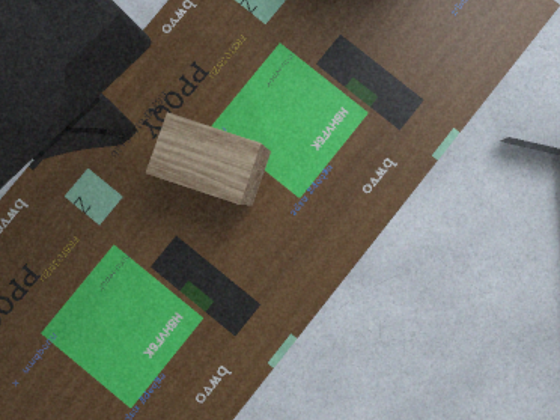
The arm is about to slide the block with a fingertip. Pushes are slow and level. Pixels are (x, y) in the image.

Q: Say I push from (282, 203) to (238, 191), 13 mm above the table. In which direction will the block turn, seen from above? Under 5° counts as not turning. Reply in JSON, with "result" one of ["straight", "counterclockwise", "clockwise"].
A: {"result": "clockwise"}
